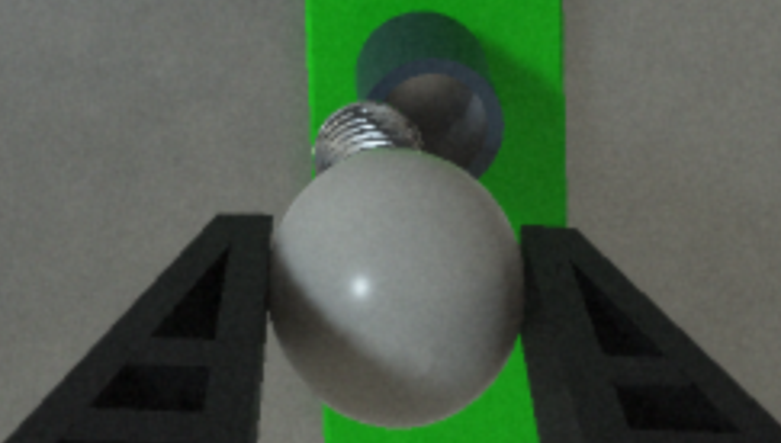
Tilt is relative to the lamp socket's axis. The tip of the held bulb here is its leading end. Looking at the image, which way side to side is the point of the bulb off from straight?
Left

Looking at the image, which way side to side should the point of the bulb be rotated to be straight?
Right

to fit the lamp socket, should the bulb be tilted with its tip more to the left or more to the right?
right

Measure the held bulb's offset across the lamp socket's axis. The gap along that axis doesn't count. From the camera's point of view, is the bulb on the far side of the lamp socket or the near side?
The near side

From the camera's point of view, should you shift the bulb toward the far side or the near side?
The far side

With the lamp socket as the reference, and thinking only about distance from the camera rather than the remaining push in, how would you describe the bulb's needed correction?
Further from the camera

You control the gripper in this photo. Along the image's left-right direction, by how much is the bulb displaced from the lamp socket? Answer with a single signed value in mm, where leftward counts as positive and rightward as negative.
+7.4 mm
